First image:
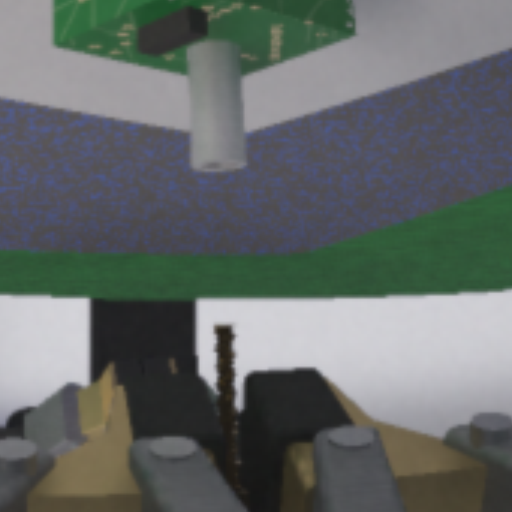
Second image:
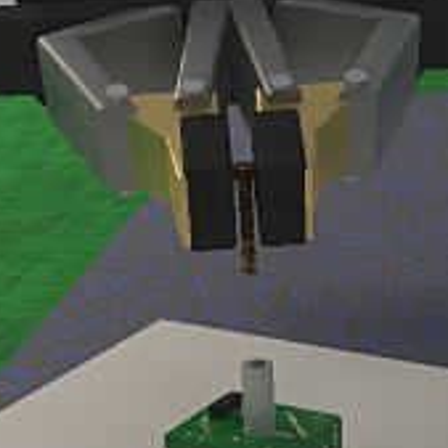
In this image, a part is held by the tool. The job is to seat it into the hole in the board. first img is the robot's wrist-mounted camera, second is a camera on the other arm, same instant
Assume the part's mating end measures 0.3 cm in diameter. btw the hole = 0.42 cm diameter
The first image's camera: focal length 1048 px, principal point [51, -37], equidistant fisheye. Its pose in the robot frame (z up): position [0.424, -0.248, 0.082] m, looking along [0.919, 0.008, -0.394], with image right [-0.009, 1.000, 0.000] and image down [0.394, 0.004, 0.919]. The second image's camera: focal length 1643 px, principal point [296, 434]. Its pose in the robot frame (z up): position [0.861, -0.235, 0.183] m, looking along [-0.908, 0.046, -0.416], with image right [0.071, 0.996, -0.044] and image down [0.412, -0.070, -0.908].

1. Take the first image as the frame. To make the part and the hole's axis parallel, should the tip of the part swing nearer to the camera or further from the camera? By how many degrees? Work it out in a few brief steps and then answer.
If it were straight, the part would be seen about 87° from end-on
It's seen about 87° from end-on
Its rear end leans 87 - 87 = 0°
=> 0 degrees
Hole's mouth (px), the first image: [219, 165]
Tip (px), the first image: [224, 324]
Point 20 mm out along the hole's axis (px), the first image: [225, 329]
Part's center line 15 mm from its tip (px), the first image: [227, 450]
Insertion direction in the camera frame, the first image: [0.00, -0.92, 0.39]
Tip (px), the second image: [250, 274]
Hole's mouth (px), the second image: [256, 364]
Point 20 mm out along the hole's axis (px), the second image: [251, 271]
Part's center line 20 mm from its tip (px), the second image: [244, 177]
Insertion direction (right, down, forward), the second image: [0.04, 0.91, 0.42]
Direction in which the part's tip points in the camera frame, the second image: [0.04, 0.91, 0.42]
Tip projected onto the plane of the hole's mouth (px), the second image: [255, 363]
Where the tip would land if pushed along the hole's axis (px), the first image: [218, 164]
